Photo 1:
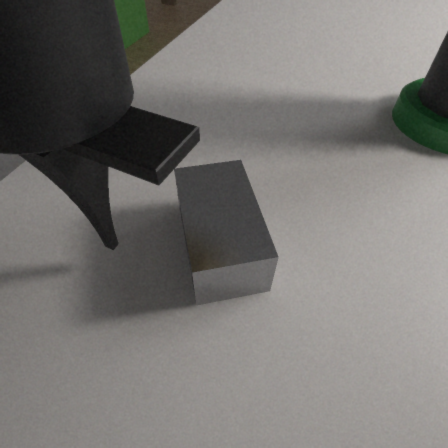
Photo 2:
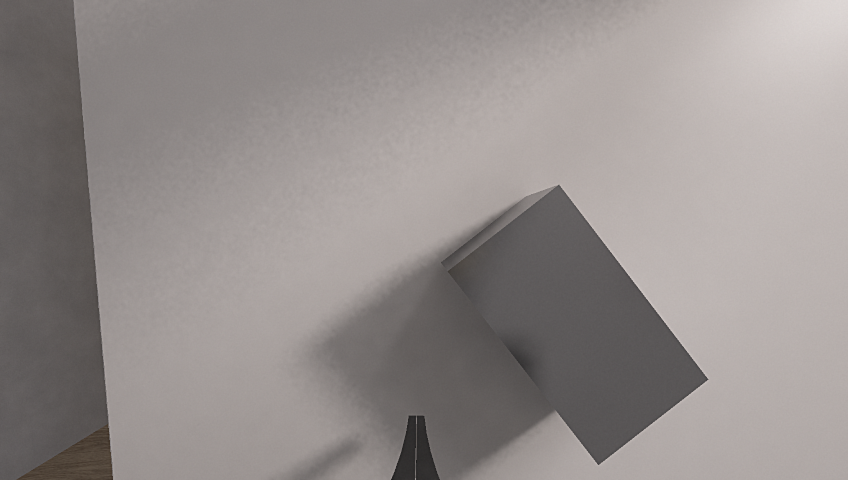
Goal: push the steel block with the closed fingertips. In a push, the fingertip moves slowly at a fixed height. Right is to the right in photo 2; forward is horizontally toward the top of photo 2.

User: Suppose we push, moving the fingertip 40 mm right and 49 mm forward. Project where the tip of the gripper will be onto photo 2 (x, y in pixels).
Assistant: (536, 274)

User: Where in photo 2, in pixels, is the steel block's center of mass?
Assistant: (557, 313)

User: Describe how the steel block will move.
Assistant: It slides, and turns clockwise by about 35° (seen from above).

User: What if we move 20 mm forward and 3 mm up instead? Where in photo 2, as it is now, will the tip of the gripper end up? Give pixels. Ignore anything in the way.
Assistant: (416, 365)

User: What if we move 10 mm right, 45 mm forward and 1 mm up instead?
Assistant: (446, 285)

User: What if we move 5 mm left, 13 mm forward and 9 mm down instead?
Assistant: (403, 372)

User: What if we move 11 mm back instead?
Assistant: (416, 454)
